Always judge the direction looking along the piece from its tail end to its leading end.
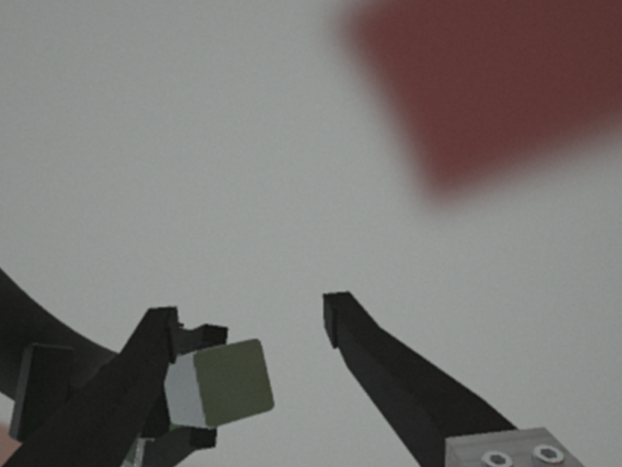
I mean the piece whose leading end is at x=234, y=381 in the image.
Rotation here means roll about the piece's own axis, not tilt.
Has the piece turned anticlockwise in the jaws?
no
